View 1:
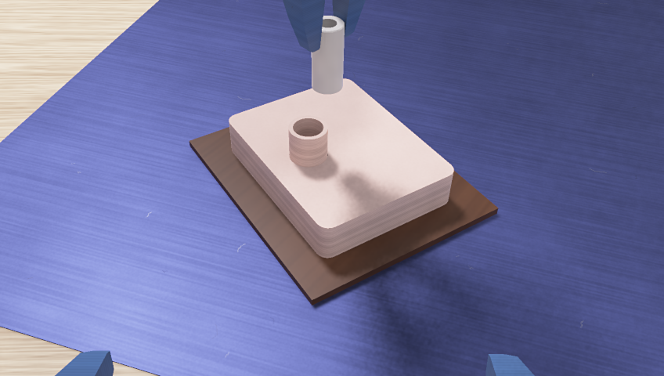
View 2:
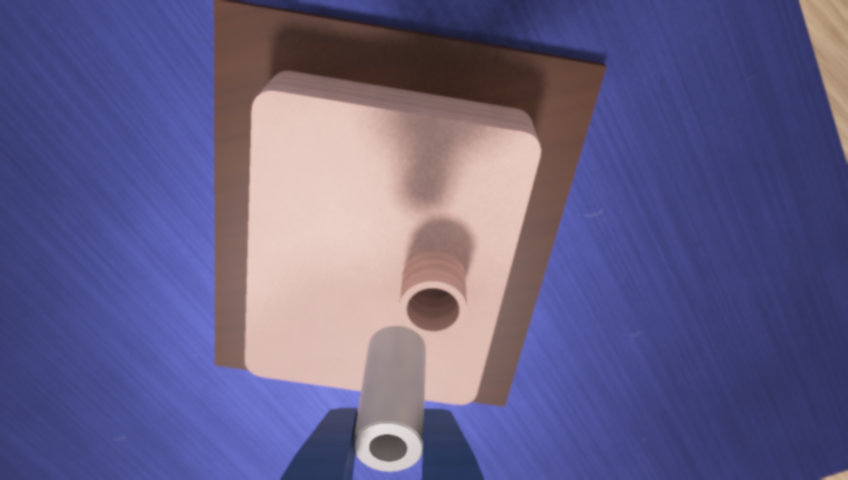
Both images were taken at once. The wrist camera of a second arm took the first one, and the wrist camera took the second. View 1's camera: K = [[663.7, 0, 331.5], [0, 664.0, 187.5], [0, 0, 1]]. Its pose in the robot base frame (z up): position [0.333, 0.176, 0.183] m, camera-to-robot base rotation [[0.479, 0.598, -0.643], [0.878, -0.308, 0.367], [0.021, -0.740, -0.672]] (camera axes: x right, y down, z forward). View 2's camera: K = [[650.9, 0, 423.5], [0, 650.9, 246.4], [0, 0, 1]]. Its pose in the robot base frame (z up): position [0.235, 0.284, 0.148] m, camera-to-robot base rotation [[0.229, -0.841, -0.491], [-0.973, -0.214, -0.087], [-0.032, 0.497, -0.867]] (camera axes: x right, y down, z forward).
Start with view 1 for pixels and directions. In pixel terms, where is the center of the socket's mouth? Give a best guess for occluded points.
[308, 127]
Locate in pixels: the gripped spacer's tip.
[327, 85]
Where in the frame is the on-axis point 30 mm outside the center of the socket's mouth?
[308, 57]
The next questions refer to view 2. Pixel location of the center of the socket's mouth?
[433, 310]
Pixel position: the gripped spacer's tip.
[396, 349]
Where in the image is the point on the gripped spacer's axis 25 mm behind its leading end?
[388, 448]
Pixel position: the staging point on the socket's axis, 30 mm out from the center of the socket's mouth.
[429, 408]
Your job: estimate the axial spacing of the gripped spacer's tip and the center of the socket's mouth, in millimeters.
17.3 mm
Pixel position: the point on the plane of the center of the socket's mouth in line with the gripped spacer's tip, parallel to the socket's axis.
[402, 298]
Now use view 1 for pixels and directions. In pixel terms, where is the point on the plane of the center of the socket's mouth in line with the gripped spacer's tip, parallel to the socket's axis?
[326, 123]
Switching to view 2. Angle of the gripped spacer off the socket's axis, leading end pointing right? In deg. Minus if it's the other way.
-1
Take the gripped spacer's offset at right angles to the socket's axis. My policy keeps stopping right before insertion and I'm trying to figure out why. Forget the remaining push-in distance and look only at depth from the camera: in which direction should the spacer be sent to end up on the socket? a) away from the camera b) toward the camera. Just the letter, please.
a
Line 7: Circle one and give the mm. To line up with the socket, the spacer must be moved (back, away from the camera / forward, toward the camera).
Back, away from the camera, 2.4 mm
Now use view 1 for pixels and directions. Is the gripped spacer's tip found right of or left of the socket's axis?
right
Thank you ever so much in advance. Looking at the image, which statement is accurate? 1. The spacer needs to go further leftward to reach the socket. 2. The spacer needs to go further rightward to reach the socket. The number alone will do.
1
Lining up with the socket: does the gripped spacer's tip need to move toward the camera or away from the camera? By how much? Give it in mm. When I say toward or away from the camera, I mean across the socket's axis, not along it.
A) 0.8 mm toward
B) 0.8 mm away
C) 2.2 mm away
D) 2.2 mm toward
D
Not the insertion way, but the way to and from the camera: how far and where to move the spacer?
2.2 mm closer to the camera
